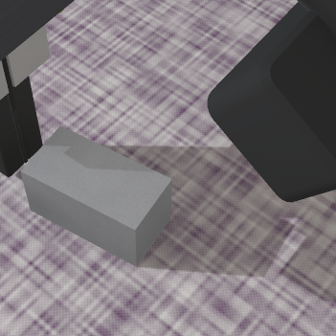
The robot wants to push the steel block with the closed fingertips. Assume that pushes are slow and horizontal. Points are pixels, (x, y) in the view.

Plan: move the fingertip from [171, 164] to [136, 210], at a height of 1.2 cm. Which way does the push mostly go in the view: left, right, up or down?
down

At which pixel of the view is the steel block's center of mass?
[98, 195]

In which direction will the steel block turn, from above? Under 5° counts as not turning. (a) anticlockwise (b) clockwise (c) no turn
b
